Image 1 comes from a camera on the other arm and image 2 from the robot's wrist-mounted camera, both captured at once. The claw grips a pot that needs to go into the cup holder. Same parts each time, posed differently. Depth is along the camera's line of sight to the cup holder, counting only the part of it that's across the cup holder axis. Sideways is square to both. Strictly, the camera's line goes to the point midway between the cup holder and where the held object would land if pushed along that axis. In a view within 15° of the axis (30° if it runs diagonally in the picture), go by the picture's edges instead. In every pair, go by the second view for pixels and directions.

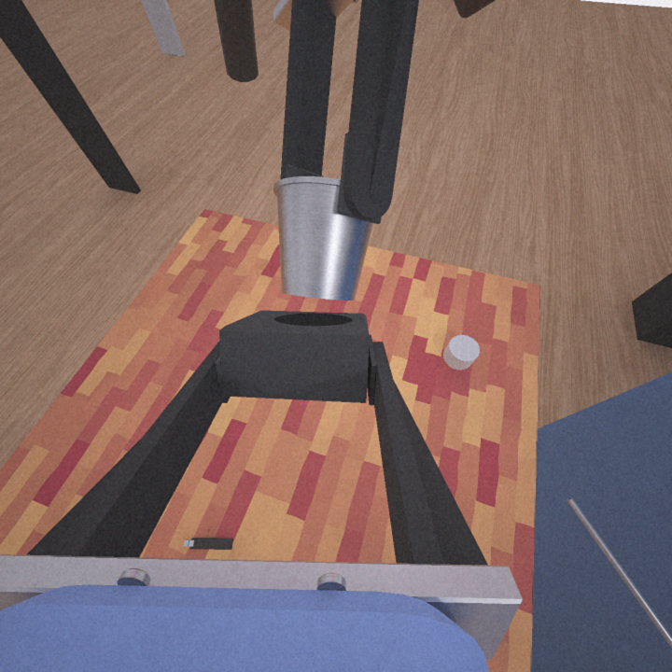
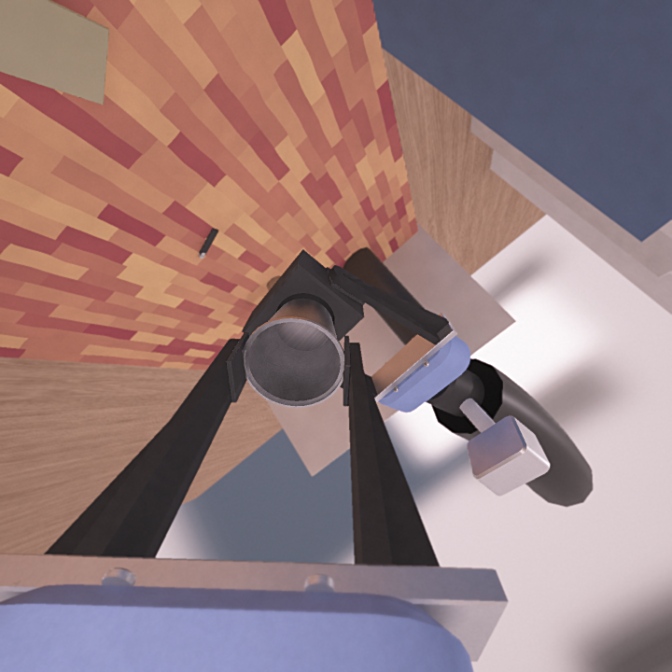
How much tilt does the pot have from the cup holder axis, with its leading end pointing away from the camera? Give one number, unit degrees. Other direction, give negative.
6
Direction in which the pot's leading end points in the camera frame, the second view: [0.01, -0.44, 0.90]

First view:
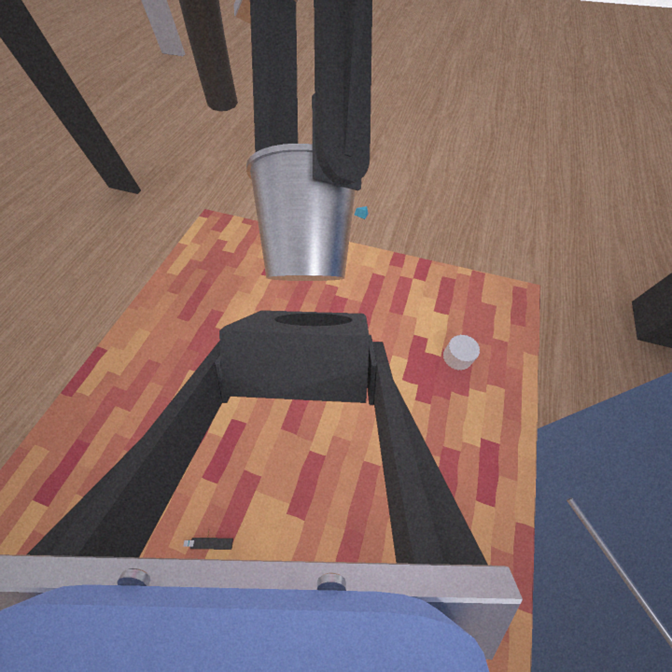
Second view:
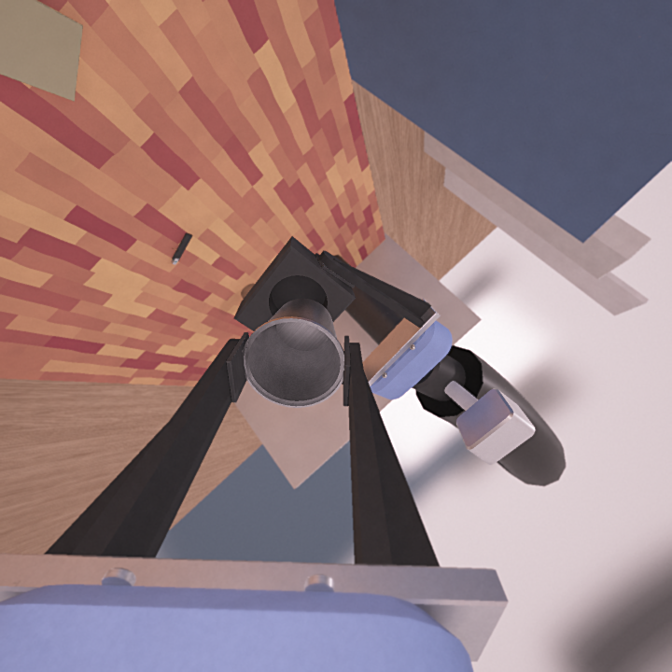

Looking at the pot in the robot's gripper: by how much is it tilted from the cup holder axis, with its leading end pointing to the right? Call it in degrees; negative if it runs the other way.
6

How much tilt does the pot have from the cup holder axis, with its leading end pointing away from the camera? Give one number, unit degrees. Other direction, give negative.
2
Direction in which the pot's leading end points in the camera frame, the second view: [0.01, -0.44, 0.90]

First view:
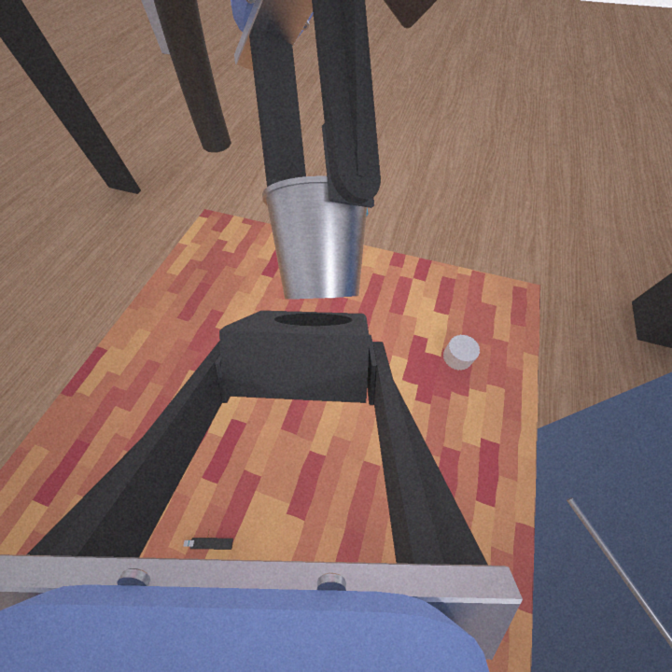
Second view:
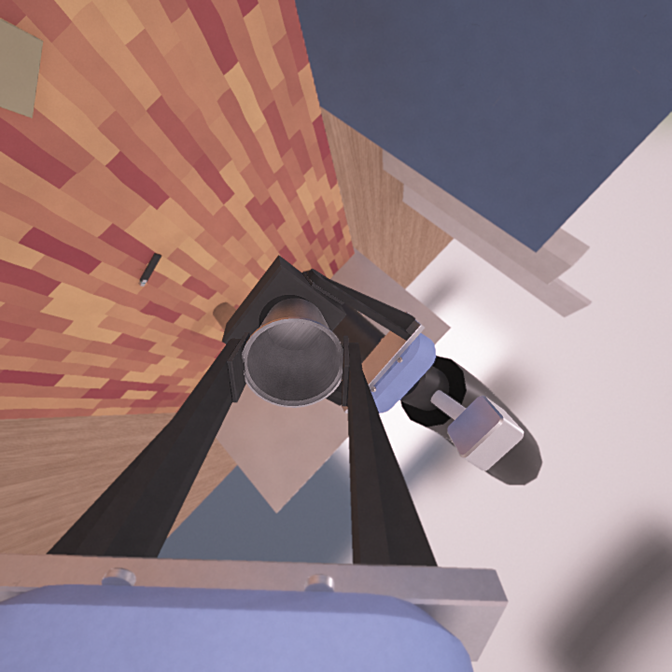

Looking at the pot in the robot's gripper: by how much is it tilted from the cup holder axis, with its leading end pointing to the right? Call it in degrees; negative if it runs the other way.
6
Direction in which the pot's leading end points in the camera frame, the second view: [-0.10, -0.44, 0.89]

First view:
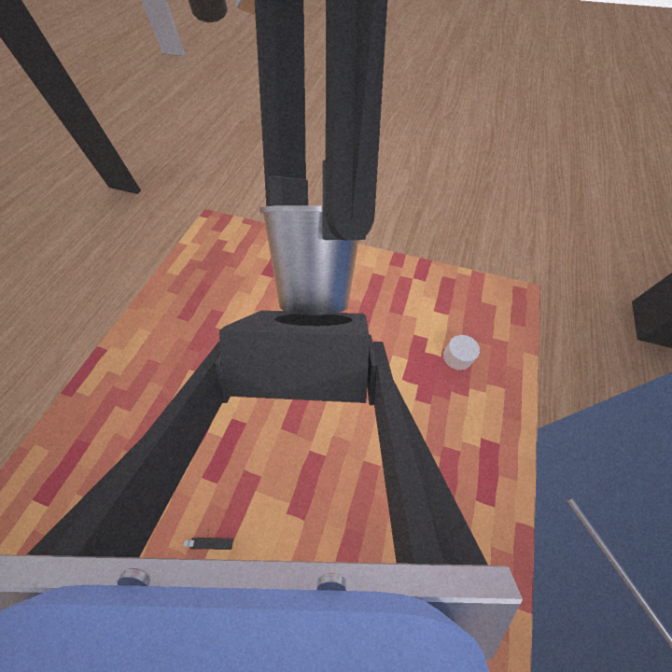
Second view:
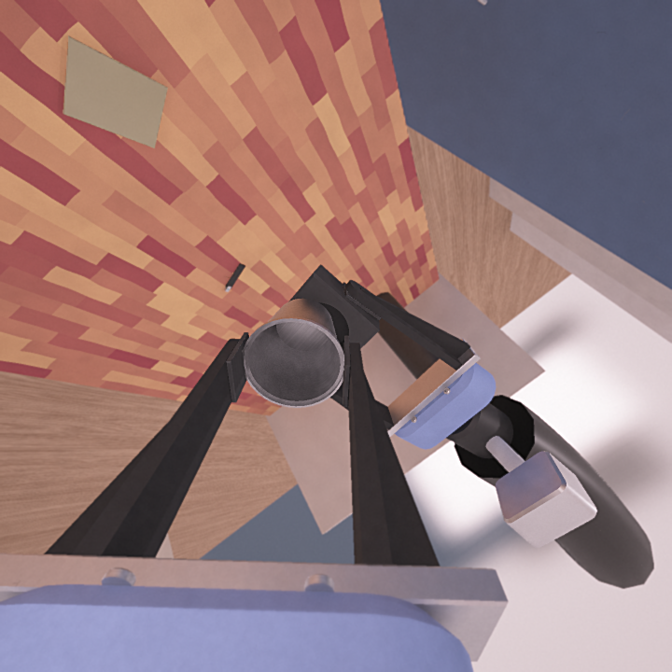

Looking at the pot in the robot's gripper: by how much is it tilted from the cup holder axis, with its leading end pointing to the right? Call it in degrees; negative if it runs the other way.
-6

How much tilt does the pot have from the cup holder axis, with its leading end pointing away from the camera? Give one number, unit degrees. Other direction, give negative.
-2
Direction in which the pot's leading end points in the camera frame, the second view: [0.01, -0.44, 0.90]
